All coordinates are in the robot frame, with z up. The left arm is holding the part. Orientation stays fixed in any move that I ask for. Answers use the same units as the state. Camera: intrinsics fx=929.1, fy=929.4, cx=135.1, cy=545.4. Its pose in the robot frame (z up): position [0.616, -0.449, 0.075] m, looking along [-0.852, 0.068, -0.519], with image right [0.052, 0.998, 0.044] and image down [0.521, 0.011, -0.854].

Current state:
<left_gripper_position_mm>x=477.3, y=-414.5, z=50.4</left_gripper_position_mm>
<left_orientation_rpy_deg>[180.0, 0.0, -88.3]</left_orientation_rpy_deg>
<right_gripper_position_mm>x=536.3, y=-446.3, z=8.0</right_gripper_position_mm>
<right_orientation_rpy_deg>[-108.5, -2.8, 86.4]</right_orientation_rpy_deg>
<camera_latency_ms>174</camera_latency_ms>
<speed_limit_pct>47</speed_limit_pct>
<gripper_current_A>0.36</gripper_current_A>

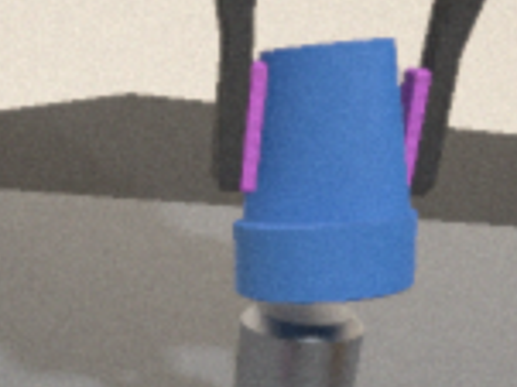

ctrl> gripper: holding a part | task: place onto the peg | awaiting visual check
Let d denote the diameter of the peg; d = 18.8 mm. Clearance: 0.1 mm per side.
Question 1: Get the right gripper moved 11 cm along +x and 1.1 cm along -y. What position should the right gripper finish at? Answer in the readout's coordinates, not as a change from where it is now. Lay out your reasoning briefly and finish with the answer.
Now at x=536.3, y=-446.3, z=8.0
Move by x=110.0, y=-11.0, z=0.0
x: 536.3 + 110.0 = 646.3
y: -446.3 - 11.0 = -457.3
z: 8.0 + 0.0 = 8.0
So: x=646.3, y=-457.3, z=8.0
